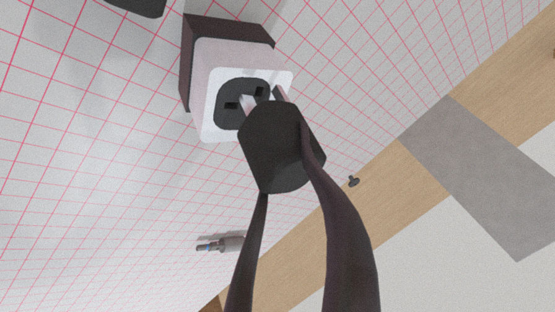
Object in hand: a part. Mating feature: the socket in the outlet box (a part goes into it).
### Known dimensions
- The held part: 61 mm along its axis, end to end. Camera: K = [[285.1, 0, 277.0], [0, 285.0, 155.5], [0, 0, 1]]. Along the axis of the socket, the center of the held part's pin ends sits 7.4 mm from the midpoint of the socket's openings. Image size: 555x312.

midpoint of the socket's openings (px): [242, 105]
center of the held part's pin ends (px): [255, 98]
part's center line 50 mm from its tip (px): [286, 162]
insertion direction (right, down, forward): [-0.40, -0.70, 0.59]
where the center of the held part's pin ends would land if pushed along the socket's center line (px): [251, 91]

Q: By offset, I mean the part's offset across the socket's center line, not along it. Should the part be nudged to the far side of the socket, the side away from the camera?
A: Yes

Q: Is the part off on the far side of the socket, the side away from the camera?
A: No

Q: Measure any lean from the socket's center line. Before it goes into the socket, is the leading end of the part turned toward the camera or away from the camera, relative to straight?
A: toward

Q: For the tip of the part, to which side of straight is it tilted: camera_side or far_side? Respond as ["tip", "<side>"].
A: ["tip", "camera_side"]

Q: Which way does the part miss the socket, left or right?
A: right

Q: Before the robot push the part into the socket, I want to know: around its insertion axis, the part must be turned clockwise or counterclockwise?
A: Counterclockwise

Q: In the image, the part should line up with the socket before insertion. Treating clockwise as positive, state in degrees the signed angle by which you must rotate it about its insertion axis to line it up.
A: -12°
